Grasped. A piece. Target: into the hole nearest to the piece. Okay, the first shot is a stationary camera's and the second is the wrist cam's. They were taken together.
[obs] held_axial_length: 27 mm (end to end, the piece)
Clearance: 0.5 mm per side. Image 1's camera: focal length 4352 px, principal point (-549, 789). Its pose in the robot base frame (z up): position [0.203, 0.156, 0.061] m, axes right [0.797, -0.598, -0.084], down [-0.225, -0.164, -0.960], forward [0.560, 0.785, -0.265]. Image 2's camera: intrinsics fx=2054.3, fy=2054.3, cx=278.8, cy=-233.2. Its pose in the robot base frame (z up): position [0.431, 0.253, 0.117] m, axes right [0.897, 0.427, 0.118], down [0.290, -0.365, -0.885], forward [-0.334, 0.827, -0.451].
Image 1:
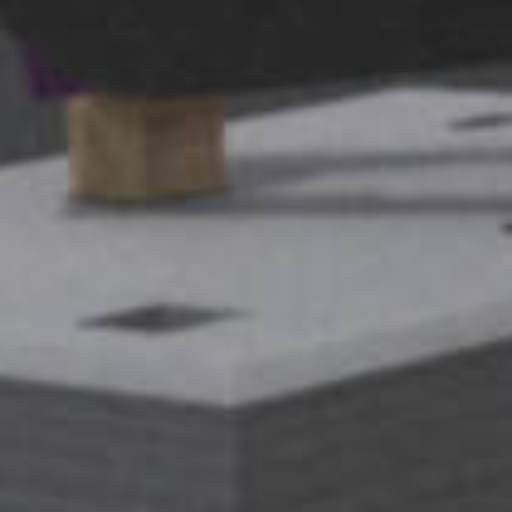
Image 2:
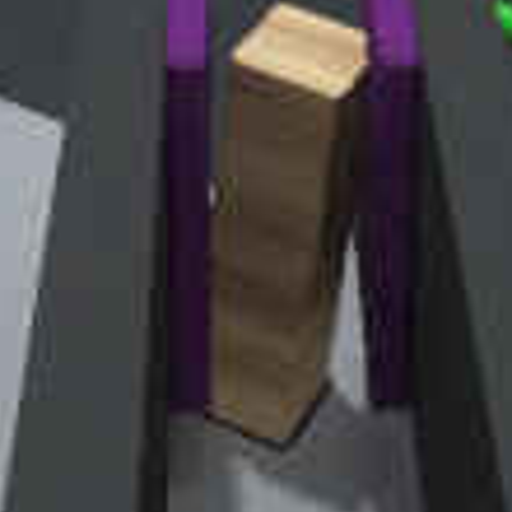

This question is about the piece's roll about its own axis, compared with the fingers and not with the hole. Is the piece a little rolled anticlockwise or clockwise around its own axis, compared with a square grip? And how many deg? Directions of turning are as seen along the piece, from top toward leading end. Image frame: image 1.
27° clockwise
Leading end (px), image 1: (148, 190)
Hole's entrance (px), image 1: (147, 192)
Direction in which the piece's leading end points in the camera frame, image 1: [0.09, 0.96, 0.27]
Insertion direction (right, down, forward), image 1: [0.08, 0.96, 0.27]
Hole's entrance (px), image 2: (257, 390)
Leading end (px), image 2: (258, 389)
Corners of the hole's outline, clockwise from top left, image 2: (230, 330), (338, 377), (287, 455), (174, 405)
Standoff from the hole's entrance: 0 mm
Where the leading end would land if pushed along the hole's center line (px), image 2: (257, 391)
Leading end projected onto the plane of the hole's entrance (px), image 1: (148, 192)

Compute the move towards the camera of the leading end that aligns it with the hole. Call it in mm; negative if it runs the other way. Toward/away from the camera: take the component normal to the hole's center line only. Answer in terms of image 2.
0
